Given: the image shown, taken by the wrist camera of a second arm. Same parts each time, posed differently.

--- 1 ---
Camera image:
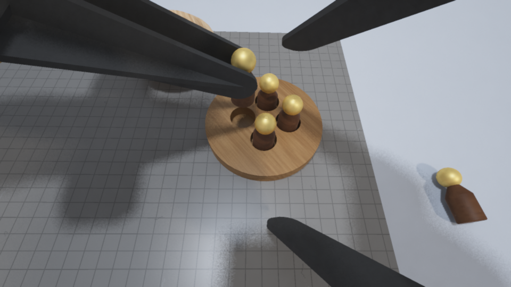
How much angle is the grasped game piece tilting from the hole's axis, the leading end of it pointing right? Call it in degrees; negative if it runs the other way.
-2
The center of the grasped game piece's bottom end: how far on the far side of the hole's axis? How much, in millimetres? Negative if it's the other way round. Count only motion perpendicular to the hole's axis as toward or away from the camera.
-1.8
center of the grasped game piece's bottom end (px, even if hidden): [242, 99]

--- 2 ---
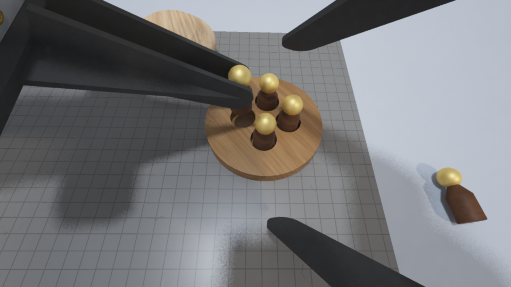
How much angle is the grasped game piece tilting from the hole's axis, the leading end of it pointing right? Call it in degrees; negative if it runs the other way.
0
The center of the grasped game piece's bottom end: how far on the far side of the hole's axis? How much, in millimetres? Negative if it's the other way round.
0.6
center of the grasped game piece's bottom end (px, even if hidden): [241, 107]

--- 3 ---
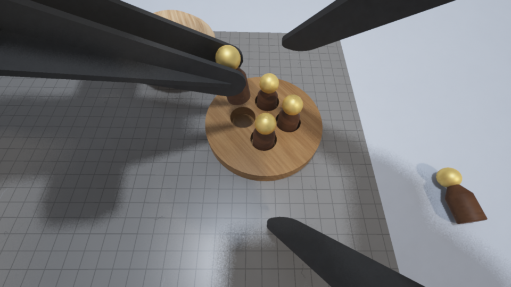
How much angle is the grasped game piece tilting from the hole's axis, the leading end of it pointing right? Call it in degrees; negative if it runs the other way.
10
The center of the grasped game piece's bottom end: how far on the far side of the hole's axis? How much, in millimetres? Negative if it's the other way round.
-0.5
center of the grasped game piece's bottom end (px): [239, 97]

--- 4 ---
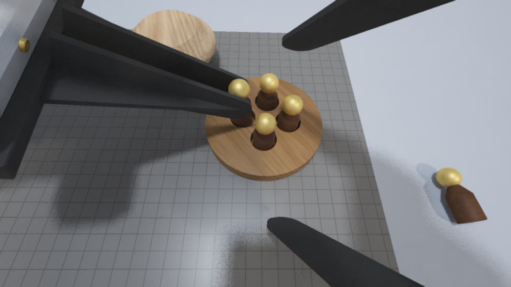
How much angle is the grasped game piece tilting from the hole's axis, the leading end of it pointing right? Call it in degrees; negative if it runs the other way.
0
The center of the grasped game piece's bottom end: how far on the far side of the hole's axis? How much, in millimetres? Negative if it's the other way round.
0.5
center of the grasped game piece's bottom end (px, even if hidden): [240, 116]

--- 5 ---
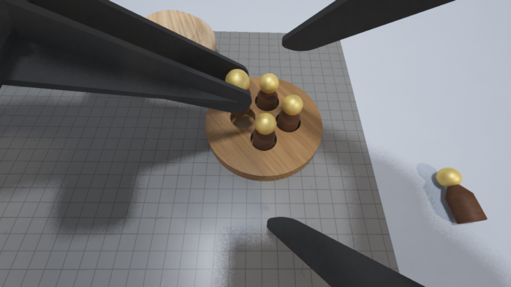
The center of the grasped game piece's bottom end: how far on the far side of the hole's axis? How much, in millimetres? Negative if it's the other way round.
-1.3
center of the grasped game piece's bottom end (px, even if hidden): [239, 106]

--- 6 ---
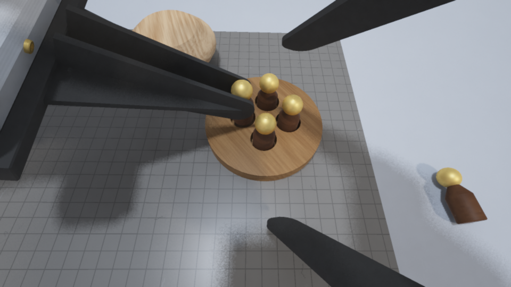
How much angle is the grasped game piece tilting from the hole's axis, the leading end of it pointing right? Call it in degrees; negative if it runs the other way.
0
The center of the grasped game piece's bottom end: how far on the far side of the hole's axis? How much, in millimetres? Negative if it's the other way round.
0.0
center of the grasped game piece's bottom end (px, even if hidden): [242, 117]

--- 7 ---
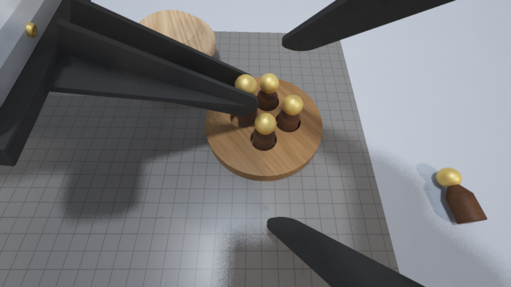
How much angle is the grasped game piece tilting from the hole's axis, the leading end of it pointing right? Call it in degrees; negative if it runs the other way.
0
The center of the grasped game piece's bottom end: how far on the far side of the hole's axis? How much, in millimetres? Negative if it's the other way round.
0.0
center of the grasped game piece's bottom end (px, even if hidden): [246, 114]

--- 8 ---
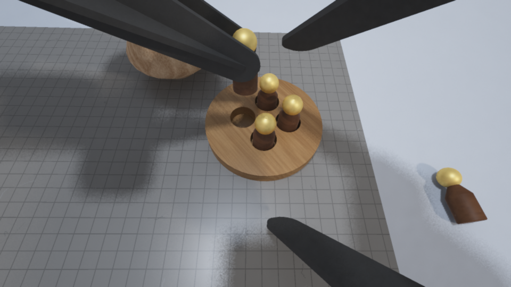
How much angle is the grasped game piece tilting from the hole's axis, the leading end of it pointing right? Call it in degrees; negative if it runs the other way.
0
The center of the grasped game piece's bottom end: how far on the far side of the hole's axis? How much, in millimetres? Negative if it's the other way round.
0.3
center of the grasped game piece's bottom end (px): [245, 89]
